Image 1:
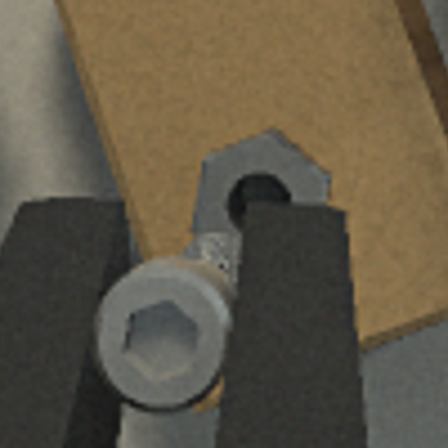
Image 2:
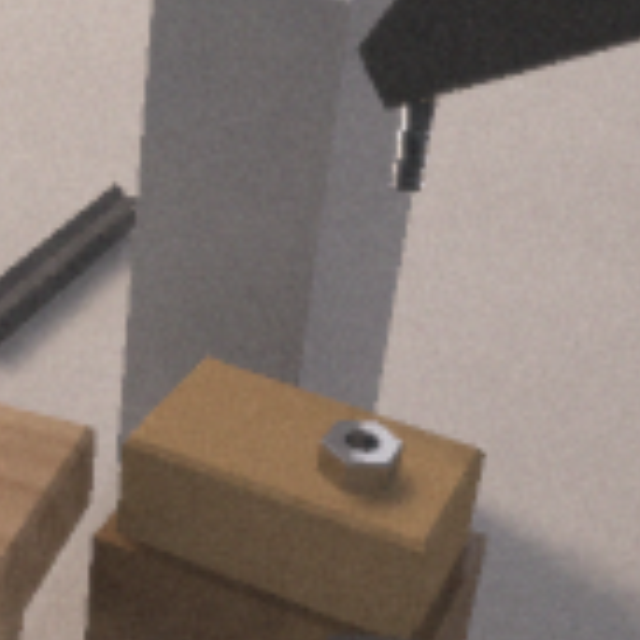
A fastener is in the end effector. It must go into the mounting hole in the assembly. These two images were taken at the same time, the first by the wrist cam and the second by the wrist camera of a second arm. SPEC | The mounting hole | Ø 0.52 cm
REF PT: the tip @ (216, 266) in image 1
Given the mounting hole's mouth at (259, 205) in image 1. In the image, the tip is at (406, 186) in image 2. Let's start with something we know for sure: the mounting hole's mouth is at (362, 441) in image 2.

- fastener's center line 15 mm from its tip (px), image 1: (187, 306)
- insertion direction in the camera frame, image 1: [0.05, 0.15, 0.99]
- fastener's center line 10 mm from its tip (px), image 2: (418, 114)
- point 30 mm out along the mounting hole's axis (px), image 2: (394, 251)
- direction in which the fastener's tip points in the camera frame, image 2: [-0.09, 0.88, 0.47]
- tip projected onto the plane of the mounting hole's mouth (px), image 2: (363, 439)
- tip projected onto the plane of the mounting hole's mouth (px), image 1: (266, 203)
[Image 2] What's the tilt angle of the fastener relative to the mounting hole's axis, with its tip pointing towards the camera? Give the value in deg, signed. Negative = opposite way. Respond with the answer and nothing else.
0
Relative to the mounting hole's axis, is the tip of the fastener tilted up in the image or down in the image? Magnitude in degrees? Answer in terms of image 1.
0°
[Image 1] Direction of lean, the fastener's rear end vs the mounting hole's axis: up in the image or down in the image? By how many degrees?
0°
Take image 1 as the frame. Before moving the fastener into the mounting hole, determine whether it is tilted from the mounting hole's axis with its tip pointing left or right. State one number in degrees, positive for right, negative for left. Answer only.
0
